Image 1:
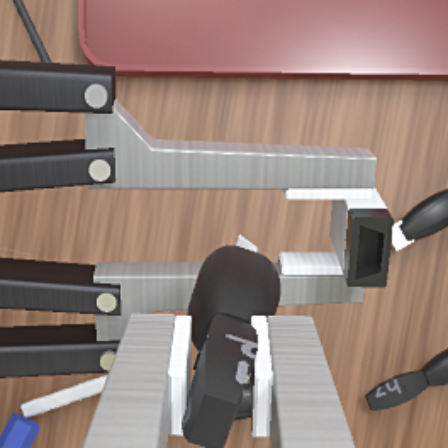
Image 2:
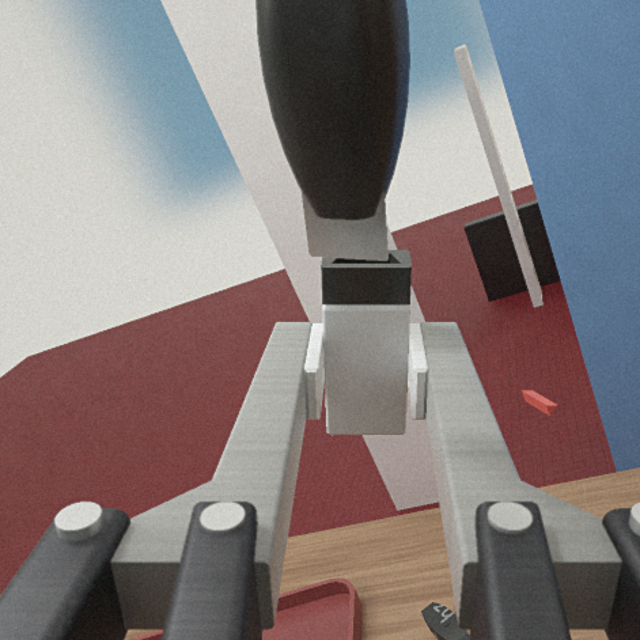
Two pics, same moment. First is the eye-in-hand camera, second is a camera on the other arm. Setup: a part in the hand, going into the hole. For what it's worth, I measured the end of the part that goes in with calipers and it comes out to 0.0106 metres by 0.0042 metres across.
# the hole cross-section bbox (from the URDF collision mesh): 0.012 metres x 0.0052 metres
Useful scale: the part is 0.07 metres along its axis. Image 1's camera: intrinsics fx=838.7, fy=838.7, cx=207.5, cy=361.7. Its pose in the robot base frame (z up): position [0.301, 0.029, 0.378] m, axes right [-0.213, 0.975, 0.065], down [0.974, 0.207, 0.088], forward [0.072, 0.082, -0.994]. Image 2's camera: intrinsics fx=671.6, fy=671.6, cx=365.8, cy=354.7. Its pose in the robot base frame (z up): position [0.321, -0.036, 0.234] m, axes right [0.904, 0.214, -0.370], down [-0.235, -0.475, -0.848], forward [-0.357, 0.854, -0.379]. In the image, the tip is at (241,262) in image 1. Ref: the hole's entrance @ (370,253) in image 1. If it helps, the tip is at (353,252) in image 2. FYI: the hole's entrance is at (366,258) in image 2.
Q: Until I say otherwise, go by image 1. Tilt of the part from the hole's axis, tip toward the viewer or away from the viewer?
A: Away
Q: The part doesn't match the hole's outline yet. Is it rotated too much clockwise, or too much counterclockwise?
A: It's rotated too much clockwise.
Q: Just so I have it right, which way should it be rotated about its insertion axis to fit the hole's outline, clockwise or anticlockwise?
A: Anticlockwise
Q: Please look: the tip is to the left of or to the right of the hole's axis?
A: Left
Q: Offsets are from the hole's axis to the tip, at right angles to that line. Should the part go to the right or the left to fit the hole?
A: It should go to the right.
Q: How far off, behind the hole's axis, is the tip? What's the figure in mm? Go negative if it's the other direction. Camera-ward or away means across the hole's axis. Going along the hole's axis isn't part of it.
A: -9.5
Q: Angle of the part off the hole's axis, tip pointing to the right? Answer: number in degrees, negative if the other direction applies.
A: 3
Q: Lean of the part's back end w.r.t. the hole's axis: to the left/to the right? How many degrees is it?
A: Left, 3 deg
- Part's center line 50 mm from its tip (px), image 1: (223,359)
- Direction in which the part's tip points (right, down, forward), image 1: [0.09, -0.39, 0.92]
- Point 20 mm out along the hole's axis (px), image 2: (366,139)
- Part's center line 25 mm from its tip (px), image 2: (335,41)
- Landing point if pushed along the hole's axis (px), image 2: (354,329)
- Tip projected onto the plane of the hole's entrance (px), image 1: (240,243)
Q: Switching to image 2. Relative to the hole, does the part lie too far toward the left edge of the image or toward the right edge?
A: It lies too far toward the left edge.
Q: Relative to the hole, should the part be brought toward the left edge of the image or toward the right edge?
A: It should be brought toward the right edge.
